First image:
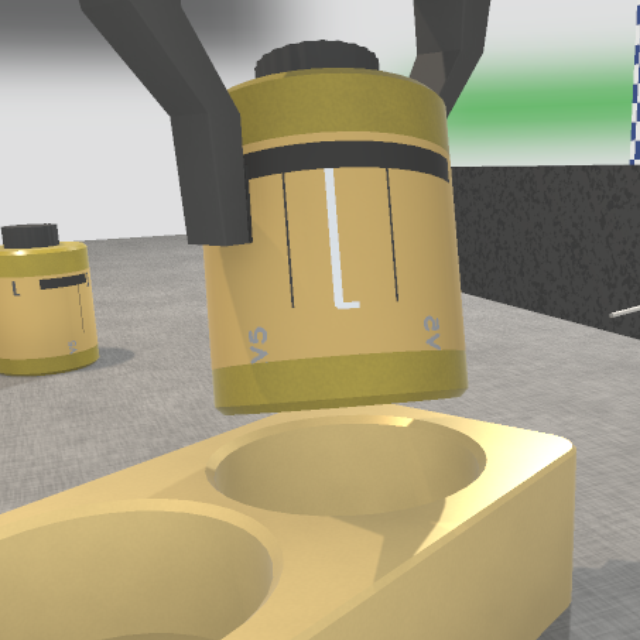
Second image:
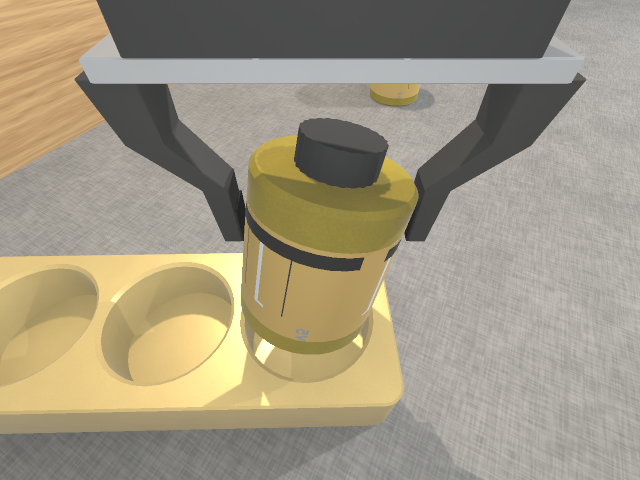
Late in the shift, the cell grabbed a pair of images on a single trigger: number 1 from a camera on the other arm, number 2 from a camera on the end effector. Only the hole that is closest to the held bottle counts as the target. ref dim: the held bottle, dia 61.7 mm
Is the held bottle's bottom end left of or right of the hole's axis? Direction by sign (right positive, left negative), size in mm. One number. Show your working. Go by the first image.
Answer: Lower end at (342, 405), hole at (346, 457)
Gap along the axis ≈ 13.8 mm
Pushed straight in, it lands at (344, 458)
Its miss has a component of 1.5 px left
Scale that way ≈ 4.01 px/mm
Offset = 1.5 / 4.01 = 0.4 mm
So: -0.4
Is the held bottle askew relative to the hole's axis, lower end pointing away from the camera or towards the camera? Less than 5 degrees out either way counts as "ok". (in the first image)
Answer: towards
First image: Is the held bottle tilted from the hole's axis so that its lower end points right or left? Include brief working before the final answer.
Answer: Lower end at (342, 405)
50 mm back along its center line: (327, 203)
If it were straight, that would be at (334, 197)
The difference has a component of 7.9 px left
At about 4.19 px/mm, that's 7.9 / 4.19 = 1.9 mm
Its upper end leans asin(1.9 / 50) = 2° that way, so its lower end points right
So: right
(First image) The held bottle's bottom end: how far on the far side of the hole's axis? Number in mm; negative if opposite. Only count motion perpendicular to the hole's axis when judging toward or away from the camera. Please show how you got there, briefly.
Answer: The first image: lower end at (342, 405), hole at (346, 457)
The second image: lower end at (304, 300), hole at (306, 313)
Let g be the gap along the axis, d the offset away from the first image's camera, and s the offset to the right in the first image
s ≈ -0.4 mm
In the first image it looks 12.6 mm out along the axis: 0.94 g + 0.35 d = 12.6
In the second image it looks -0.9 mm across the axis (right is positive): 0.79 d + 0.61 s = -0.9
Solving: g = 13.7 mm, d = -0.8 mm
So: -0.8
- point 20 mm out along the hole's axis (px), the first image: (343, 380)
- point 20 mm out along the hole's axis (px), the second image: (305, 293)
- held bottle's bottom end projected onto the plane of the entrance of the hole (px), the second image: (305, 313)
